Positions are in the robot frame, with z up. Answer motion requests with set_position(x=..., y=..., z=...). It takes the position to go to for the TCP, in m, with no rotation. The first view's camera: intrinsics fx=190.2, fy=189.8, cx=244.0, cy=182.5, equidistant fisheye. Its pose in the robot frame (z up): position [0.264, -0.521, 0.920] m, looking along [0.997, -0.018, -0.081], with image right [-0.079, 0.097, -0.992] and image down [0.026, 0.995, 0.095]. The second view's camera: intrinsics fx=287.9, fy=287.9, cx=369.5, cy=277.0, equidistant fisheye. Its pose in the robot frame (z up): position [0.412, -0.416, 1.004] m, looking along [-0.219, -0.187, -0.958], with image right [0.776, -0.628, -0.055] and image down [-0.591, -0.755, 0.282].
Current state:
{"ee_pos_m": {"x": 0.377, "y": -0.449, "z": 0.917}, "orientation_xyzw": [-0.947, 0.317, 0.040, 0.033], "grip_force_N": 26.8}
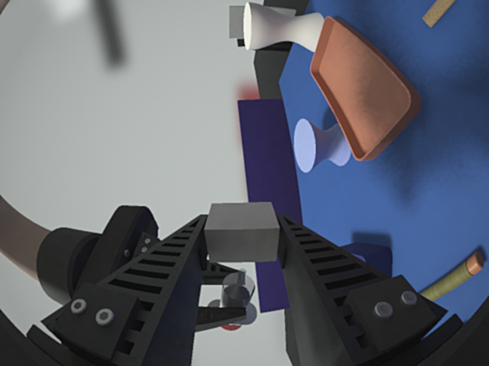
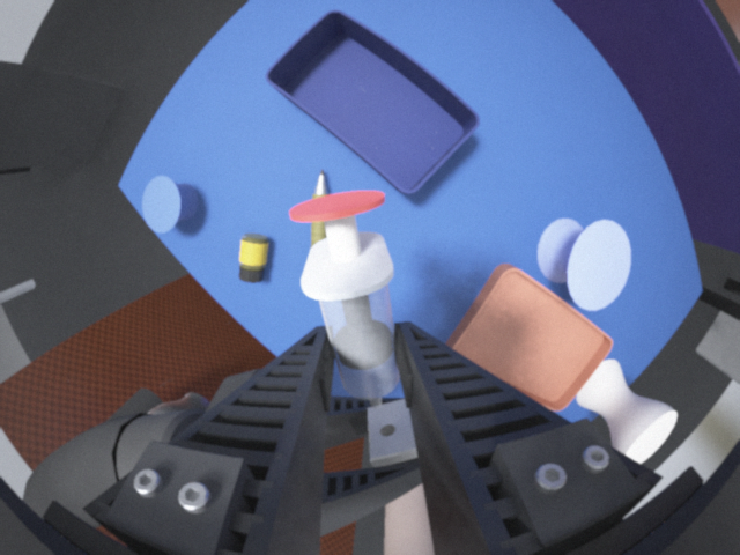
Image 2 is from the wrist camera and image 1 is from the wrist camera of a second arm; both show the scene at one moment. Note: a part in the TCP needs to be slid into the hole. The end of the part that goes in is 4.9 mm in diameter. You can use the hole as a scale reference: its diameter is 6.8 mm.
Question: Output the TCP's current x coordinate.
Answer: 0.377 m
